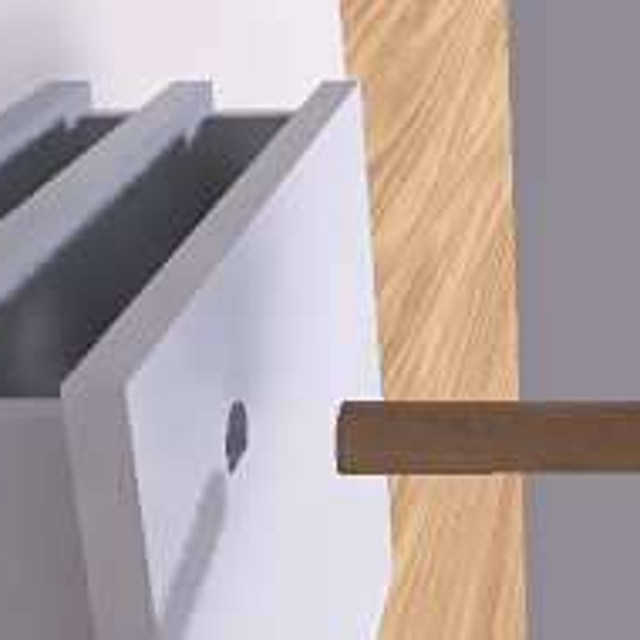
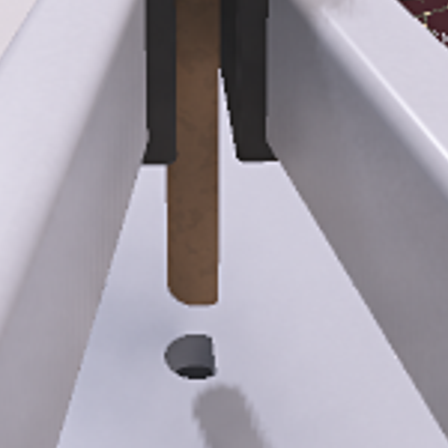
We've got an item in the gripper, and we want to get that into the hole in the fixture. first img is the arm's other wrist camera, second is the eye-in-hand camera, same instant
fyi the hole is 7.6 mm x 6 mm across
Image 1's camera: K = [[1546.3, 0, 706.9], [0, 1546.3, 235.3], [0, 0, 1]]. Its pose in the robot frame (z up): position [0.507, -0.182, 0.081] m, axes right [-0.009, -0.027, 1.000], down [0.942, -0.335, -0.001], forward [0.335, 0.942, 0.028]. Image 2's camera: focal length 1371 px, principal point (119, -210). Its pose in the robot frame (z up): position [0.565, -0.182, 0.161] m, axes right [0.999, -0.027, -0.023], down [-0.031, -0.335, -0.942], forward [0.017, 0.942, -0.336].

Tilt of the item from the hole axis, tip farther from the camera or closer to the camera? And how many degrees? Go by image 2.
0 degrees

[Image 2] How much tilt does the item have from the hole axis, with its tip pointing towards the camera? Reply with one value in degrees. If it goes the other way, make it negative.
0

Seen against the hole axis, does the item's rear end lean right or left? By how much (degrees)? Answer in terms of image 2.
0 degrees

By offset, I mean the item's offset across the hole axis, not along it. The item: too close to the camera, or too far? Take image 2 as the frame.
Too far

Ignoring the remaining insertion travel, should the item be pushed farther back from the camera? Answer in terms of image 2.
No.

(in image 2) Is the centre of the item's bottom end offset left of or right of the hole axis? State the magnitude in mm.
0.4 mm right

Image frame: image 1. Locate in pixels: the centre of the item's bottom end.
(343, 440)

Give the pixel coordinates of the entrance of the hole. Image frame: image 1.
(237, 440)

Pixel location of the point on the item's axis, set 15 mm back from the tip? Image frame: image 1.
(500, 439)

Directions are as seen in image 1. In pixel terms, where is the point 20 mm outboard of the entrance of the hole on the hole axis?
(448, 439)

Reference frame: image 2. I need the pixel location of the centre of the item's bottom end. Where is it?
(198, 285)

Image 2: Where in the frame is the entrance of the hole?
(195, 356)

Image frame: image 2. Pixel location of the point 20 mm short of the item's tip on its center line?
(198, 141)

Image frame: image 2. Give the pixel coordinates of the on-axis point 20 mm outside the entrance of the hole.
(195, 217)

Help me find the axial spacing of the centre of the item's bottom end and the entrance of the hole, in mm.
9.8

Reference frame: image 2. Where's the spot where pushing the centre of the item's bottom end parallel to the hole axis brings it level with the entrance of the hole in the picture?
(198, 351)

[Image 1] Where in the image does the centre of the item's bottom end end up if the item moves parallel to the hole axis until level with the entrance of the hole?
(239, 440)
